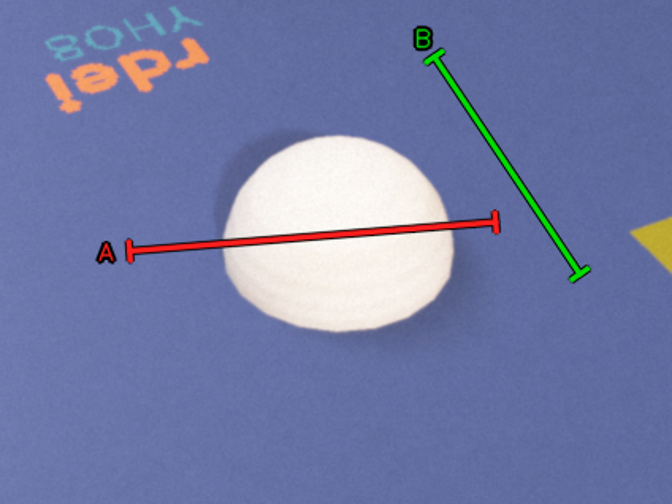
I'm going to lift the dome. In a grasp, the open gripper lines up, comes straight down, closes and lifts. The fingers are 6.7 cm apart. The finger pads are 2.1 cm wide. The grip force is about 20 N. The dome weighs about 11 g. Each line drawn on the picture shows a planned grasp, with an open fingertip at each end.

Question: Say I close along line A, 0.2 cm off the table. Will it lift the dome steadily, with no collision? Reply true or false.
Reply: true
